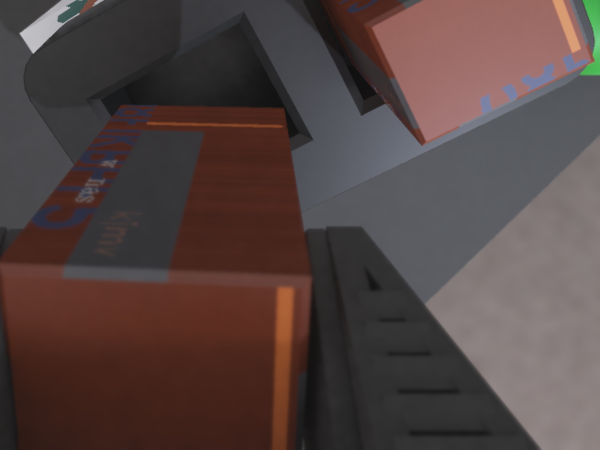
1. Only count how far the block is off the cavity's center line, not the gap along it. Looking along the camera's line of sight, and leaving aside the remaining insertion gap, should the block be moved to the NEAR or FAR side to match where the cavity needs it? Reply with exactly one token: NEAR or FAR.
NEAR
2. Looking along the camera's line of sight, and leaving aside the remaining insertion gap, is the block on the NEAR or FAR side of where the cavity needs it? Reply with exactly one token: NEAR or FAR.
FAR
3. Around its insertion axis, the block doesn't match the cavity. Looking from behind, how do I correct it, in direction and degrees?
Counter-clockwise by 29°
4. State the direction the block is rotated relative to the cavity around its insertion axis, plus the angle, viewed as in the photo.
clockwise, 29°
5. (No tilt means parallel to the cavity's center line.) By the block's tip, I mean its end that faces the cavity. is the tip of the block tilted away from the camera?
yes
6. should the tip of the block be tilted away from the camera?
no
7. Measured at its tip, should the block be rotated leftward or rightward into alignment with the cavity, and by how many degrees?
Leftward, 5°
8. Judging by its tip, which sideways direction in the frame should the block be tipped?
Left
